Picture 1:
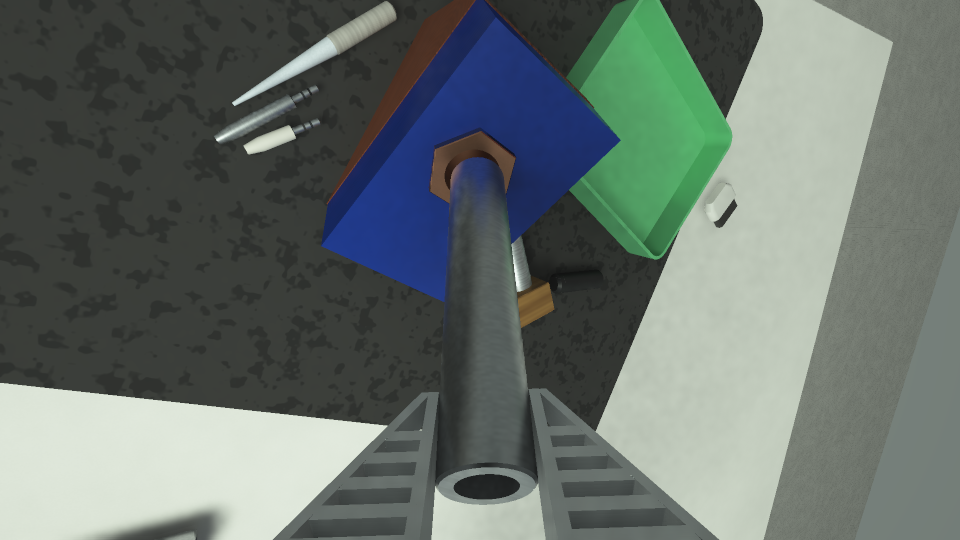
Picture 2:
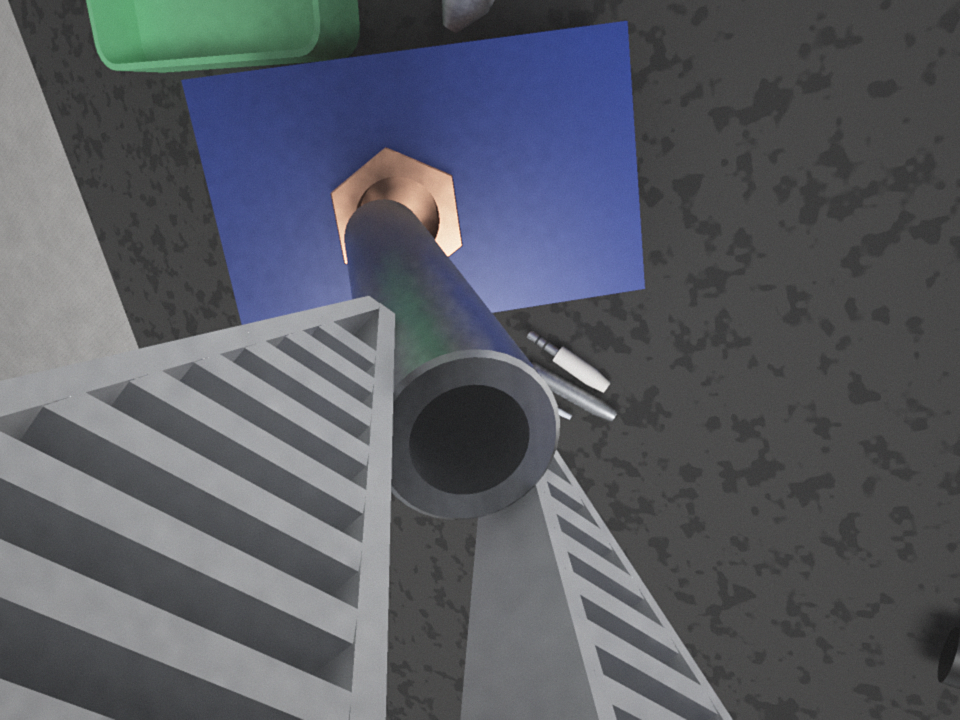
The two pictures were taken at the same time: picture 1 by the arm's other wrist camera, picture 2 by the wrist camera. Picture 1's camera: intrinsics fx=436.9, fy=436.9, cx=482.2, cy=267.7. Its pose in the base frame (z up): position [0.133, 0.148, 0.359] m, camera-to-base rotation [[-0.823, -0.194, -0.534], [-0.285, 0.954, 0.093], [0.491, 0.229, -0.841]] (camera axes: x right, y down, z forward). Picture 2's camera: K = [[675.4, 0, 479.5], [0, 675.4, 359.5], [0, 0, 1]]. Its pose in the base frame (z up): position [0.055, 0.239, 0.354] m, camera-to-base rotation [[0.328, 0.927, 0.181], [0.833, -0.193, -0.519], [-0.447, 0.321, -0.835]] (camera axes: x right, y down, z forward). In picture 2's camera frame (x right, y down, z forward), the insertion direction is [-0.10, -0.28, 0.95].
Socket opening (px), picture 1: (472, 175)
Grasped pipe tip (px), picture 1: (477, 181)
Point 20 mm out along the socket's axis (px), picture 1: (480, 201)
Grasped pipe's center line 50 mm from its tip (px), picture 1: (480, 268)
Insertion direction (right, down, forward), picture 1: [-0.17, -0.67, 0.72]
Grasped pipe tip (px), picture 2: (384, 239)
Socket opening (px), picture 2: (397, 220)
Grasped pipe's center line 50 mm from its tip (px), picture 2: (405, 288)
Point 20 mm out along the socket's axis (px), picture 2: (396, 226)
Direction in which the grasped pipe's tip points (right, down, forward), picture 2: [-0.21, -0.36, 0.91]
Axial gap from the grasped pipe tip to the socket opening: 13.4 mm
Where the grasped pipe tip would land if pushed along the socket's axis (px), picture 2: (386, 234)
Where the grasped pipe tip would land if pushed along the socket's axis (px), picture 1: (472, 164)

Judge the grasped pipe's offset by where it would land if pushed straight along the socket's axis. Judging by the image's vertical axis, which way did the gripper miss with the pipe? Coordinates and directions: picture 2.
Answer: Down

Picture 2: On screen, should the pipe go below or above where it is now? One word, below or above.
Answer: above

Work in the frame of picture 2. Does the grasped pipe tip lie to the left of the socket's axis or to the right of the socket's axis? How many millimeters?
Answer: Left, 3.5 mm

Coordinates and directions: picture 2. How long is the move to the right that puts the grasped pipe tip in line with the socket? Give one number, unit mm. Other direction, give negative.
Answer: 3.5

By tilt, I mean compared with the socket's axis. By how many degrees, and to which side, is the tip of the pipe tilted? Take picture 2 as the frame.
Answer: 6° to the left

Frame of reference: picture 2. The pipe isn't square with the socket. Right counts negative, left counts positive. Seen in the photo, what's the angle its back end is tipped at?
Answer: -6°

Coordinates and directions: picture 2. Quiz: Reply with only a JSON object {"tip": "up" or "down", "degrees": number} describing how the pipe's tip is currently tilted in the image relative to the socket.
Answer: {"tip": "up", "degrees": 5}

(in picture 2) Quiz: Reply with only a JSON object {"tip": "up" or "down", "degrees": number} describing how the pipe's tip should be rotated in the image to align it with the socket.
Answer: {"tip": "down", "degrees": 5}
